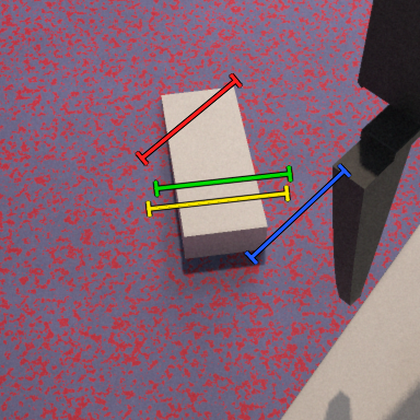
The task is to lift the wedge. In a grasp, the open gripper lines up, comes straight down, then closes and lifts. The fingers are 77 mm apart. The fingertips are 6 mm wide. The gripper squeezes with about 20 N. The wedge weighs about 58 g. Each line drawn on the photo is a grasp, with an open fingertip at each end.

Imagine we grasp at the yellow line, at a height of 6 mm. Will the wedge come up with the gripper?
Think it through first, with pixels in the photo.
Open fingertips: (148, 208) and (287, 193)
Way in: clear.
The fingers overlap it by 12 mm from their tips.
Width at the pads: 43 mm
Once gripped, the pads press on it head-on.
Weight: about 58 g
Center of mass: (214, 182), 11 mm horizontally from the middle of where it's gripped
The pads can hold that.
Answer: Yes.
